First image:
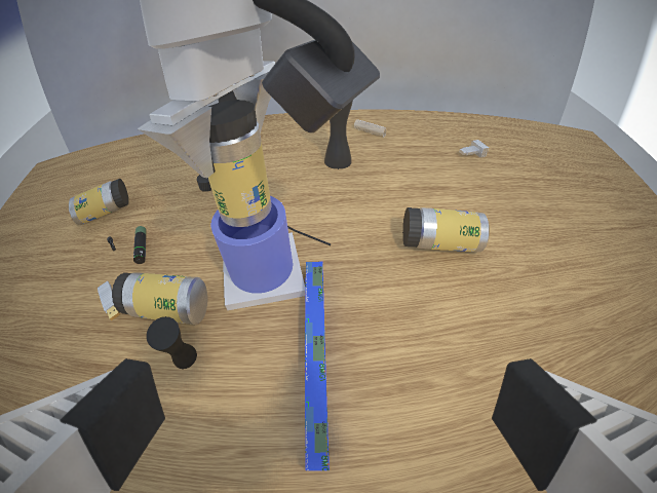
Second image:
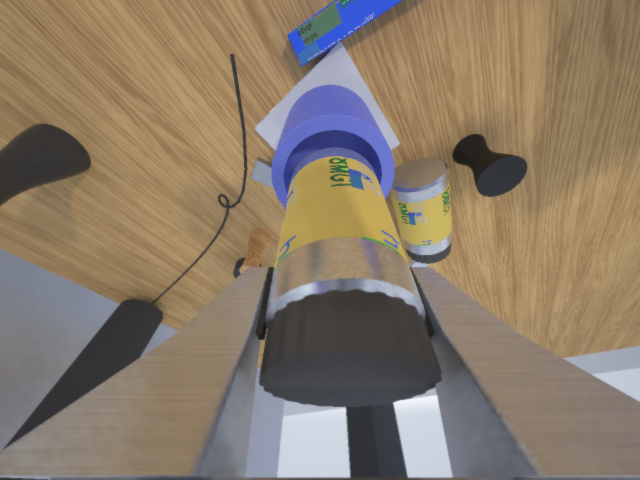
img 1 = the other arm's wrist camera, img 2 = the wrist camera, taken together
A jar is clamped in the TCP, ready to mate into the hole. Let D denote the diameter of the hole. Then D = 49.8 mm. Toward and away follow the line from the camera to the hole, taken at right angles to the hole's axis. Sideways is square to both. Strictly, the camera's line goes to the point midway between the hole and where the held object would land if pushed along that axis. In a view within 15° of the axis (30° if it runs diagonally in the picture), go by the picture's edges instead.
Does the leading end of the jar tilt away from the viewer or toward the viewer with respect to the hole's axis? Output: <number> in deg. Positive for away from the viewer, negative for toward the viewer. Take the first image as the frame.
0
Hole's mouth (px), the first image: (247, 217)
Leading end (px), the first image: (245, 210)
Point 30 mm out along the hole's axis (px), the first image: (240, 187)
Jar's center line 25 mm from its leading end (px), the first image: (239, 185)
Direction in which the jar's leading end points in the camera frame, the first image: [0.01, 0.67, 0.74]
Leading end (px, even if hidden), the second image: (333, 188)
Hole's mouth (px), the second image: (332, 181)
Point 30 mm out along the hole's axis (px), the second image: (335, 217)
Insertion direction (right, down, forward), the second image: [0.00, -0.68, 0.73]
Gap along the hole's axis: 7.3 mm
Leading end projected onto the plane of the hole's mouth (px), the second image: (332, 181)
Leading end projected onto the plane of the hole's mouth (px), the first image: (247, 217)
